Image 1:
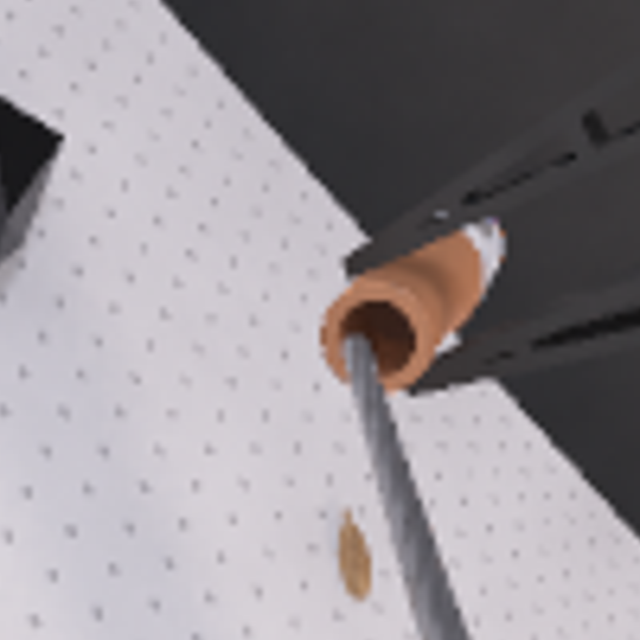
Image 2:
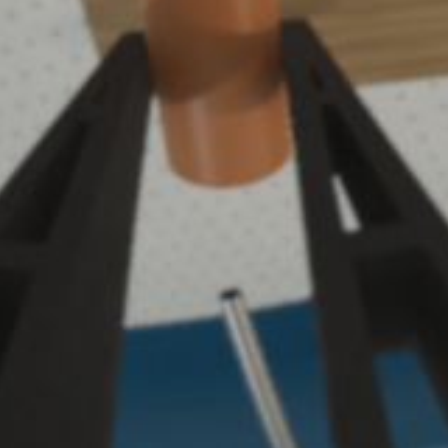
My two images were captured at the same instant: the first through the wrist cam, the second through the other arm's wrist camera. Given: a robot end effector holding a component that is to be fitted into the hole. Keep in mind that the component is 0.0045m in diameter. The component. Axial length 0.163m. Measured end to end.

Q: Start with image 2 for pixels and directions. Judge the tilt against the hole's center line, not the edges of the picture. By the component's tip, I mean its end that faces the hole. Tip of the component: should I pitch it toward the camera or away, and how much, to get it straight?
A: Toward, 13°

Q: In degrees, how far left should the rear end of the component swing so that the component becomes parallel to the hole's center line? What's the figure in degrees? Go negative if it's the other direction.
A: 6

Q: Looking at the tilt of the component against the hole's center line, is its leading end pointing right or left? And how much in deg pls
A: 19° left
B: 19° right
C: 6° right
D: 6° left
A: D

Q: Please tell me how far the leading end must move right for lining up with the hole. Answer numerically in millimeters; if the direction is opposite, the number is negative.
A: 3.9

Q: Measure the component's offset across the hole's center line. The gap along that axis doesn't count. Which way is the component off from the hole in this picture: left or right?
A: left
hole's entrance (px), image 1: [376, 339]
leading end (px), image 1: [355, 349]
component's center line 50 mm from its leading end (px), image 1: [384, 444]
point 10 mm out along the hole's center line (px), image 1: [366, 351]
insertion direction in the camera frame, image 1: [-0.04, -0.24, 0.97]
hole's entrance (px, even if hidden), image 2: [229, 154]
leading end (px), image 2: [229, 294]
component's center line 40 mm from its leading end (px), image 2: [281, 439]
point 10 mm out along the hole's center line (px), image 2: [236, 201]
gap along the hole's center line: 29.2 mm
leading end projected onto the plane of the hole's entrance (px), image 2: [207, 168]
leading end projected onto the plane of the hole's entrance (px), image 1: [385, 313]

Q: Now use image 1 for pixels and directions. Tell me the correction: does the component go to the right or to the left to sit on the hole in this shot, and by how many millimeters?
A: To the left, 2.0 millimeters

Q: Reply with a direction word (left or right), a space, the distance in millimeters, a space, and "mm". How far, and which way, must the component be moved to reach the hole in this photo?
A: left 2.0 mm
